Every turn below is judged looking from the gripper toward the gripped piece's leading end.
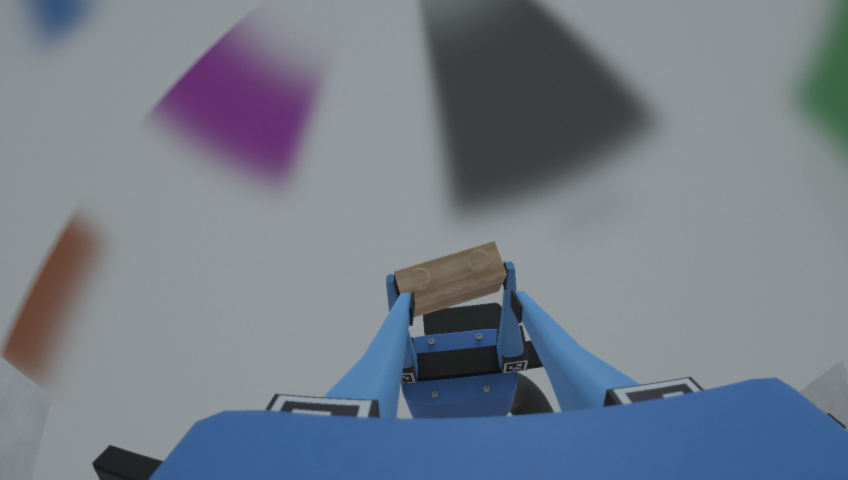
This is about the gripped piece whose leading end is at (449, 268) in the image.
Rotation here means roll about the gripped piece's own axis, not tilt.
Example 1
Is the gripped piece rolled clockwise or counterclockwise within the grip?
clockwise
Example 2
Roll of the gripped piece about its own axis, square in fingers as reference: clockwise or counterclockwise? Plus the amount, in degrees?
11° clockwise
